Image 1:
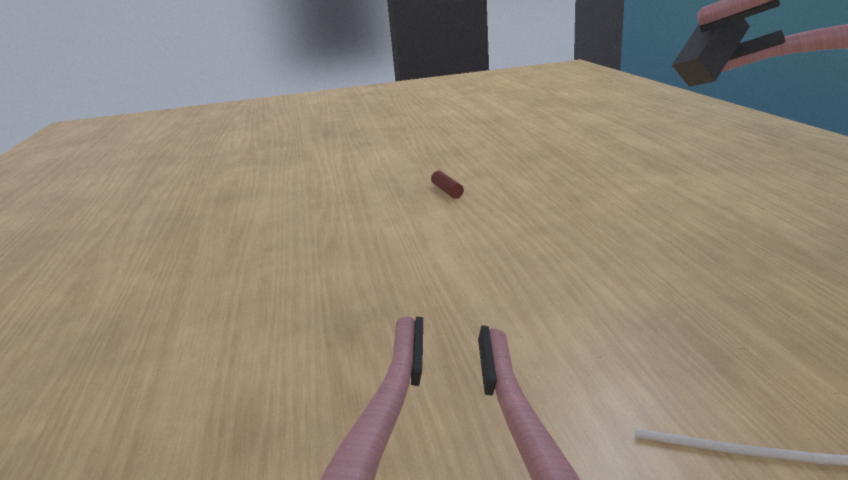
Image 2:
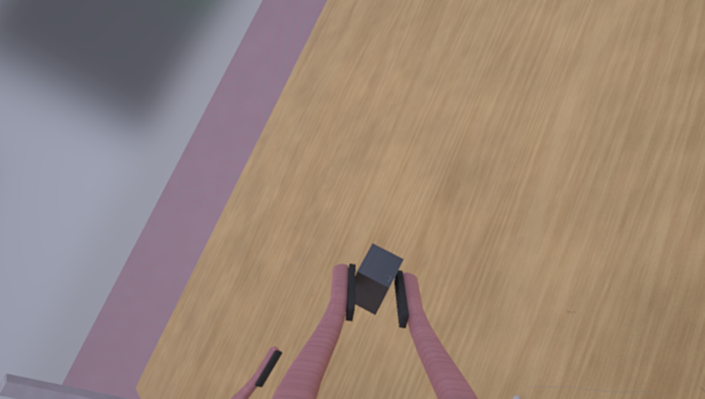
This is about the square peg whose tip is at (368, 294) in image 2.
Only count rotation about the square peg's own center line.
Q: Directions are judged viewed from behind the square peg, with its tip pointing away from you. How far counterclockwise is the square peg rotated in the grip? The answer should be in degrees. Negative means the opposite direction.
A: -21.6
